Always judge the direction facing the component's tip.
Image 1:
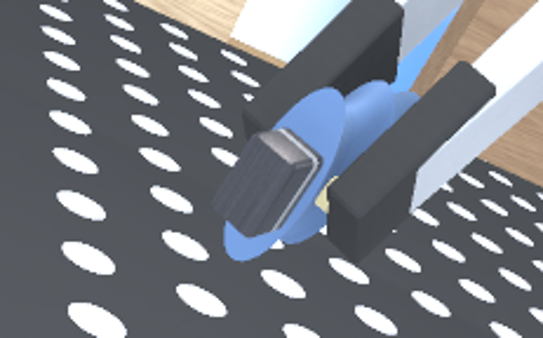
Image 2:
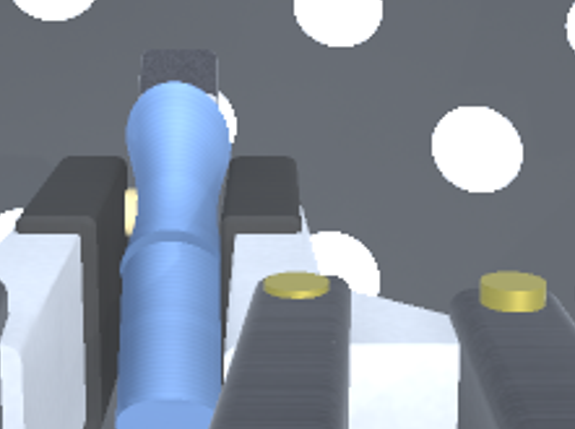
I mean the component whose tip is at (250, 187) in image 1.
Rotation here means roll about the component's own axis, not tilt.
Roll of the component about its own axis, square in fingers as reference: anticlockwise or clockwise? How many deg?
2° anticlockwise
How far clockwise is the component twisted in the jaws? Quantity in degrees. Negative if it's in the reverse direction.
-2
